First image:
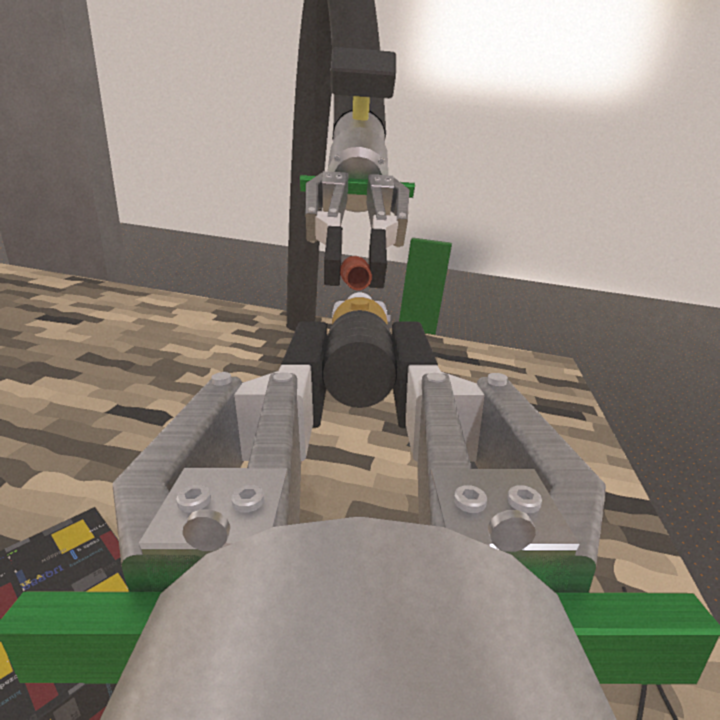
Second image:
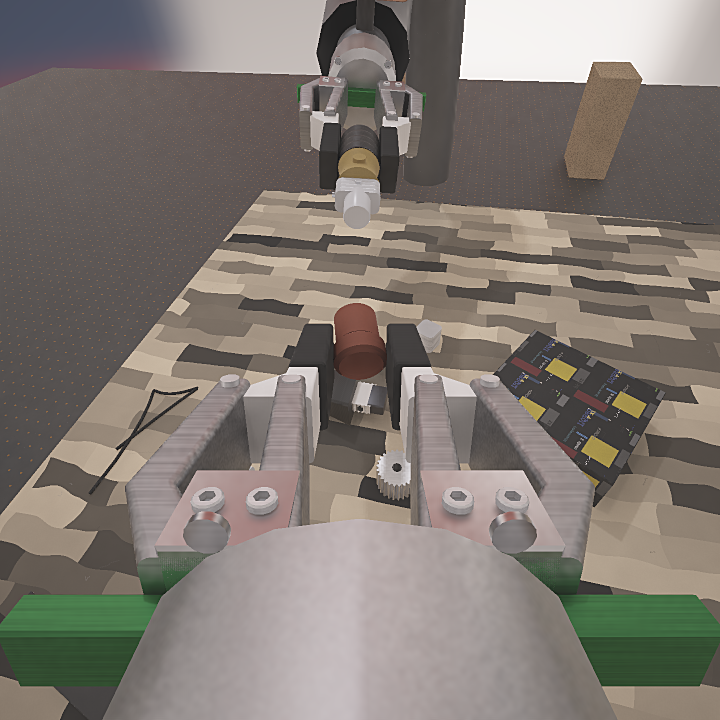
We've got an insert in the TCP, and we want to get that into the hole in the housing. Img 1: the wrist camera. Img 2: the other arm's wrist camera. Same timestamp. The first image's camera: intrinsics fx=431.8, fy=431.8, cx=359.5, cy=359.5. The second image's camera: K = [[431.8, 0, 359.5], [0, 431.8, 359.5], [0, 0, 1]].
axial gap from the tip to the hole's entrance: 66 mm
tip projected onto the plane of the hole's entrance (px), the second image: (373, 315)
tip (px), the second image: (356, 217)
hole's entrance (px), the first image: (358, 277)
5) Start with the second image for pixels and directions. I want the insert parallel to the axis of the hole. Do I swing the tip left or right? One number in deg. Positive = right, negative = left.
7
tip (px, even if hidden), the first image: (359, 306)
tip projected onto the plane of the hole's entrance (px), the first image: (346, 276)
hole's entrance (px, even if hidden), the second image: (354, 317)
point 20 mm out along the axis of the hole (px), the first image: (362, 285)
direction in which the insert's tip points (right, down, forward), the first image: [0.00, -0.38, 0.92]
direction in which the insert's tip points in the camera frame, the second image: [-0.02, 0.78, -0.63]
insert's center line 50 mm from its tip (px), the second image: (358, 166)
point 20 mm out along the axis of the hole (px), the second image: (350, 283)
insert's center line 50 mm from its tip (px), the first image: (359, 343)
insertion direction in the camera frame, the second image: [0.10, 0.77, -0.63]
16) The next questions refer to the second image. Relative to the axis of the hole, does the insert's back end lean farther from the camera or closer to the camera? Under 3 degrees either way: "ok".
ok
